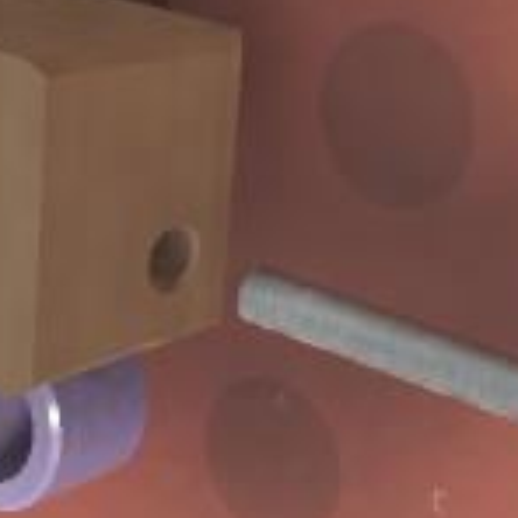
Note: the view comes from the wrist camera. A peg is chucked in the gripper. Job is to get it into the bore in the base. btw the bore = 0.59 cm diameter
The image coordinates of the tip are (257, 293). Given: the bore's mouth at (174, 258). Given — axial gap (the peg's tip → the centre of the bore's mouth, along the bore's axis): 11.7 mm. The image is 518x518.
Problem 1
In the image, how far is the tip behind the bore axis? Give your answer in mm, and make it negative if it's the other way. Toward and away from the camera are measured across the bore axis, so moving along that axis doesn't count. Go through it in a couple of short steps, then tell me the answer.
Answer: Tip at (257, 293), bore at (174, 258)
Gap along the axis ≈ 11.7 mm
Pushed straight in, it lands at (161, 260)
Its miss has a component of 11.5 px toward the viewer
Scale that way ≈ 6.77 px/mm
Offset = 11.5 / 6.77 = 1.7 mm
=> -1.7

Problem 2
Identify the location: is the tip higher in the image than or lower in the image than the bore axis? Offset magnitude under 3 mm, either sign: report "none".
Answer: none

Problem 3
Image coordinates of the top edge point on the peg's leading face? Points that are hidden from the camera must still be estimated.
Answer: (267, 267)

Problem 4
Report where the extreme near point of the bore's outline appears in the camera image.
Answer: (155, 251)

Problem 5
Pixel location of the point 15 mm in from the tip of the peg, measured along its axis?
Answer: (388, 341)

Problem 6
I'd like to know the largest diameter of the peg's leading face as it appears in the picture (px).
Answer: 57

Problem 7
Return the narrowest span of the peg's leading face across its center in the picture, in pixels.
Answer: 33

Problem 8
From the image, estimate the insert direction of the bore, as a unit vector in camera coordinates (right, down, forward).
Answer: [-0.87, -0.24, 0.43]

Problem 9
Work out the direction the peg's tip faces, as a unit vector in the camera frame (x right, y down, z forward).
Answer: [-0.87, -0.26, 0.42]

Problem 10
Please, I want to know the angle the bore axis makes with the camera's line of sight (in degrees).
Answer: 51

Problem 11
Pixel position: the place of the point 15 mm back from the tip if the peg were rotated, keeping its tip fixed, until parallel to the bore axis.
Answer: (388, 339)

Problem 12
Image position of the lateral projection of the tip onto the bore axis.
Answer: (269, 291)
